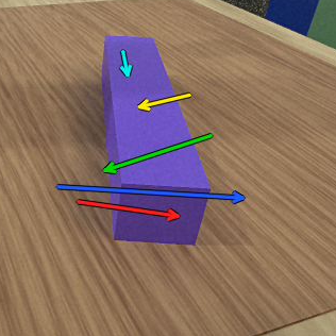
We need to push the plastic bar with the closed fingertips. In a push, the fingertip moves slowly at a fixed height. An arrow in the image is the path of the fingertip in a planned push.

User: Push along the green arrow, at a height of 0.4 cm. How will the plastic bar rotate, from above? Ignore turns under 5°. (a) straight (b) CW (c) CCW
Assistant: b
